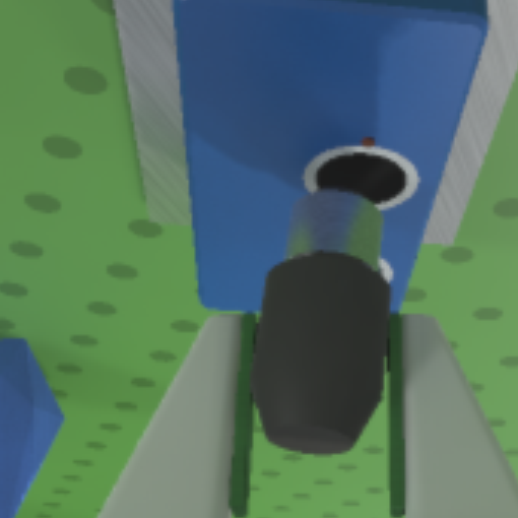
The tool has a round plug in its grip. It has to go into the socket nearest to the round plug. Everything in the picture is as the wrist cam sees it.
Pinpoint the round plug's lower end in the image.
(338, 204)
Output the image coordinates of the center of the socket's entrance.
(361, 180)
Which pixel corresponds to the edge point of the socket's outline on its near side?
(362, 152)
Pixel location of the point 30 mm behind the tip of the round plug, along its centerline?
(315, 392)
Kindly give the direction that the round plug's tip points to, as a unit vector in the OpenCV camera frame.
[0.09, -0.86, 0.49]
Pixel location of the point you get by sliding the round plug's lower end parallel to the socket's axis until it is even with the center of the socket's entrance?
(339, 182)
